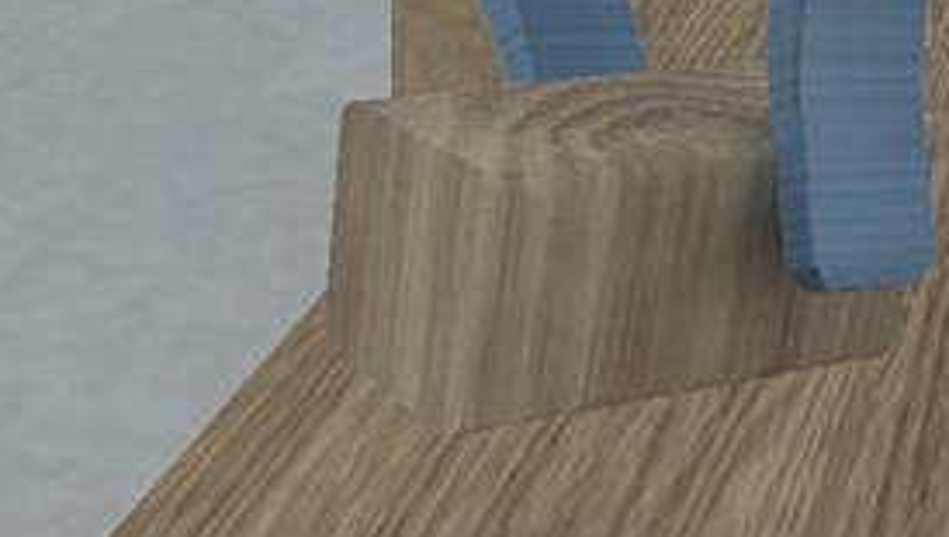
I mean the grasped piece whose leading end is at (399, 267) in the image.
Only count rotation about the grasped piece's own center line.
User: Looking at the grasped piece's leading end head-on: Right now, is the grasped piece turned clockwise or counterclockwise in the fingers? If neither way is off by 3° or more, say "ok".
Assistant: clockwise
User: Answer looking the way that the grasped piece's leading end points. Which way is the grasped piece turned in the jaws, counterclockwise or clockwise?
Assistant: counterclockwise
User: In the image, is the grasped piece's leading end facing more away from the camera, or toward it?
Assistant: toward
